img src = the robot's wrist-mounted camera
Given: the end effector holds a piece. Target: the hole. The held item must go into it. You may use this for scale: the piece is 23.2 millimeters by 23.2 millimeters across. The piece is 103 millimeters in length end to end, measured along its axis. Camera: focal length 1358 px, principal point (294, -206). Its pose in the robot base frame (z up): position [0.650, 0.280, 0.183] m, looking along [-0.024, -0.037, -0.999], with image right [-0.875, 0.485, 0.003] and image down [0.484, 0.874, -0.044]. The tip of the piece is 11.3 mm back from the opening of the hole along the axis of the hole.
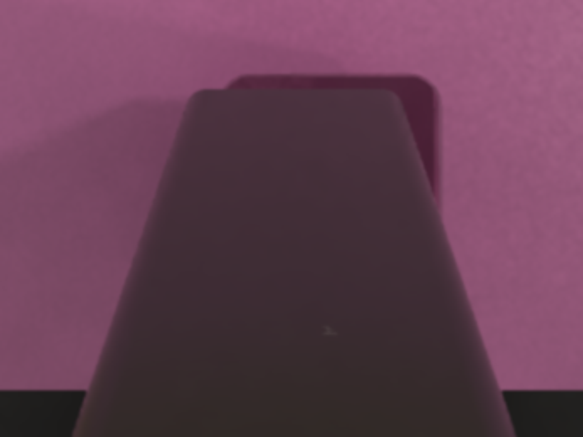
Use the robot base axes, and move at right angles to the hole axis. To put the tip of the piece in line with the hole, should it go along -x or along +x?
-x

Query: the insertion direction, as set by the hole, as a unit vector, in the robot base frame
[0.00, 0.00, -1.00]

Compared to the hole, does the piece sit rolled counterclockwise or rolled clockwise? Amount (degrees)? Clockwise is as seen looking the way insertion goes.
0 degrees

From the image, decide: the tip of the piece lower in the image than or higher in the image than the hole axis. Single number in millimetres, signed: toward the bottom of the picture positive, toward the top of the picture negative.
-1.9

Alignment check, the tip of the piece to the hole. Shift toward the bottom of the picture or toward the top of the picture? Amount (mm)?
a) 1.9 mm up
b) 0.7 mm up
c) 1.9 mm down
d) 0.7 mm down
c

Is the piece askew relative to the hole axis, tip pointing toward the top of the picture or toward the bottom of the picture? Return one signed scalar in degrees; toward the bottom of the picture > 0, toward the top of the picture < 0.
-3

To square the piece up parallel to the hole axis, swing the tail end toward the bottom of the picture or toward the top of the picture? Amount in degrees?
Up, 3 degrees

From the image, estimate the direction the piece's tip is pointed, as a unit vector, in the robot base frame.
[-0.03, -0.04, -1.00]
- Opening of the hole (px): (330, 187)
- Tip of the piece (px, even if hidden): (294, 194)
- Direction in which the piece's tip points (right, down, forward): [0.00, 0.00, 1.00]
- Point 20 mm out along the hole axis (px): (336, 235)
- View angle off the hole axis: 14 degrees
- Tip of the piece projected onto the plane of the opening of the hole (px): (293, 170)
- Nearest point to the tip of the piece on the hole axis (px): (333, 212)
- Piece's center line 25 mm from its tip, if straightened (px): (294, 265)
